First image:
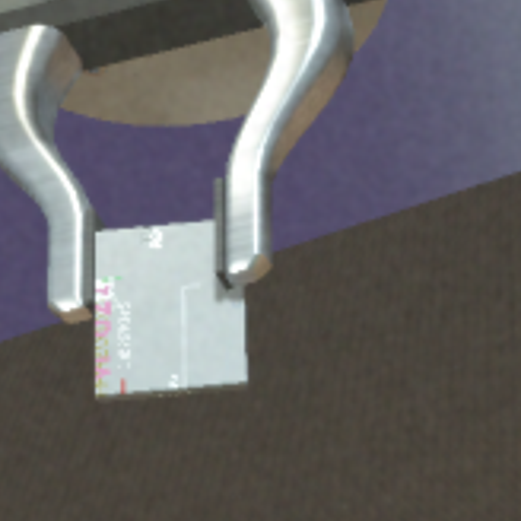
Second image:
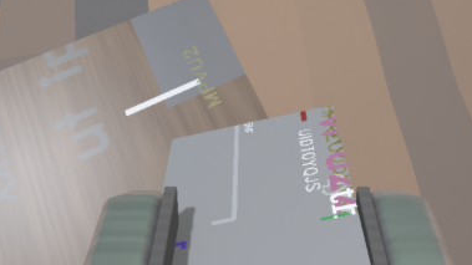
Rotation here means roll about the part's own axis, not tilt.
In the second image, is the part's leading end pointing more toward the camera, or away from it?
away
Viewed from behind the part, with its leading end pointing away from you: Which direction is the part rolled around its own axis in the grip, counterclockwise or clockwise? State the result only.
counterclockwise
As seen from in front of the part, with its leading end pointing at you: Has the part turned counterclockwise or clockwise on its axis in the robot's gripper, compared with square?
clockwise
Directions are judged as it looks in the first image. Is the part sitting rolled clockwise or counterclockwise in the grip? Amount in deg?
clockwise, 13°
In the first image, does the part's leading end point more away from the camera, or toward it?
toward
